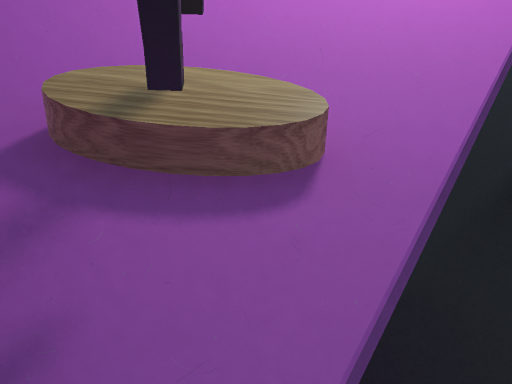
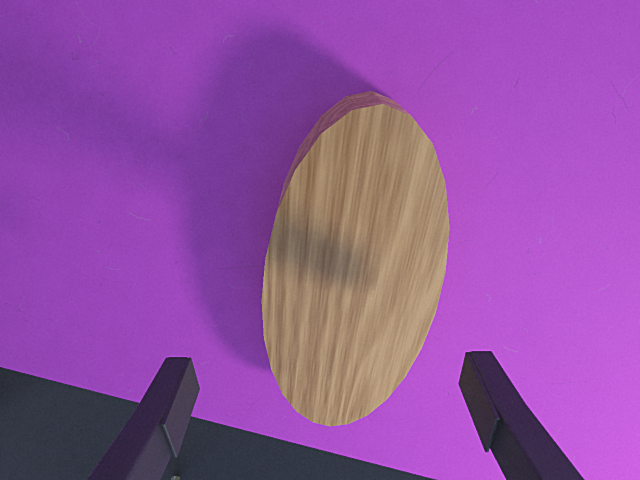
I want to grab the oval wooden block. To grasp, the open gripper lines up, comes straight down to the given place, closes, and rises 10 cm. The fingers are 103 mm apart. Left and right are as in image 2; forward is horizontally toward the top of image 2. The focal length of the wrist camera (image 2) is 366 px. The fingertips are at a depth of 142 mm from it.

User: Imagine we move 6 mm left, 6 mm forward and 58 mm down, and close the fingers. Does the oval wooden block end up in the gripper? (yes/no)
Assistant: no
